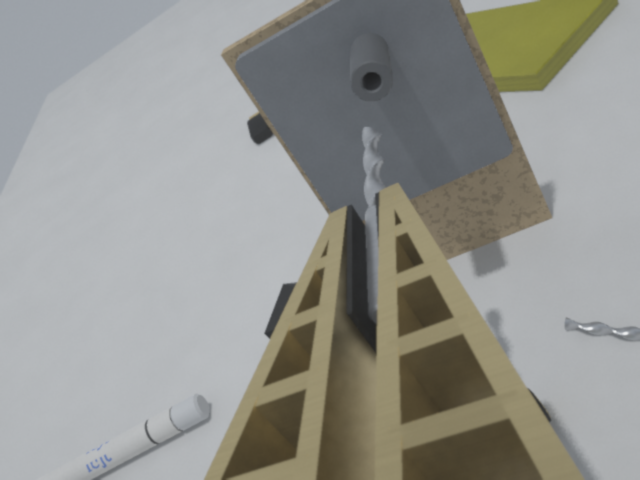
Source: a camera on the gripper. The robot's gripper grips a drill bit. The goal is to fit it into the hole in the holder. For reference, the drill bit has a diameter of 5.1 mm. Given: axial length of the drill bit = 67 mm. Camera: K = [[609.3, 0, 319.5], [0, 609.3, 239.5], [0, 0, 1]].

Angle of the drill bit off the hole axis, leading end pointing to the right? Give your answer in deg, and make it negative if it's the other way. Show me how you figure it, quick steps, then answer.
Leading end at (372,132)
20 mm back along its center line: (374,172)
If it were straight, that would be at (374,172)
The difference has a component of 0.0 px to the right
At about 4.43 px/mm, that's 0.0 / 4.43 = 0.0 mm
Its rear end leans asin(0.0 / 20) = 0° that way
Final answer: 0
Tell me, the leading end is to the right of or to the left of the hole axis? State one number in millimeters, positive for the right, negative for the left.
-0.8
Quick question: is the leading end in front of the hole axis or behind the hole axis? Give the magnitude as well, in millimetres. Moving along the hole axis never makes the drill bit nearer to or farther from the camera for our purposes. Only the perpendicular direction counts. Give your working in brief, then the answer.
Leading end at (372,132), hole at (371,82)
Gap along the axis ≈ 16.9 mm
Pushed straight in, it lands at (370,104)
Its miss has a component of 22.5 px away from the viewer
Scale that way ≈ 3.47 px/mm
Offset = 22.5 / 3.47 = 6.5 mm
Final answer: Behind, 6.5 mm
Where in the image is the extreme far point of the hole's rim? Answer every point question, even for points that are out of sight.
(372,91)
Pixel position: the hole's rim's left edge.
(361,83)
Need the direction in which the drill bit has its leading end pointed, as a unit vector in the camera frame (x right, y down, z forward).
[0.04, -0.59, 0.80]
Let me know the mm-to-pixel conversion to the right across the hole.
3.7
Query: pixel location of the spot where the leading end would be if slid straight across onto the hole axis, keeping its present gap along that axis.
(373,108)
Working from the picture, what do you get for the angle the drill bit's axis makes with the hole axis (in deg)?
0°
